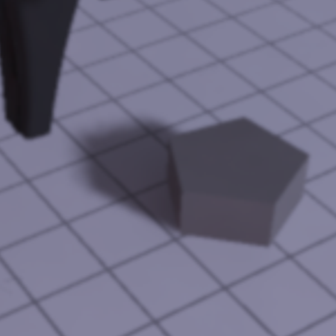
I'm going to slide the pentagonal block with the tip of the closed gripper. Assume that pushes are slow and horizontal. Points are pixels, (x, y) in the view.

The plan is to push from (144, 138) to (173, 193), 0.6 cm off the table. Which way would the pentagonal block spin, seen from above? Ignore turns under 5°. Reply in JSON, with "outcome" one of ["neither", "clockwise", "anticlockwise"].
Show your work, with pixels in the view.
In the view, it goes mostly down.
The center of mass is at (233, 180). Projected to the push's height, it's at (232, 188).
The push's line passes left of the center of mass.
Pushing down, left of the center of mass, turns it counterclockwise.
Answer: {"outcome": "anticlockwise"}
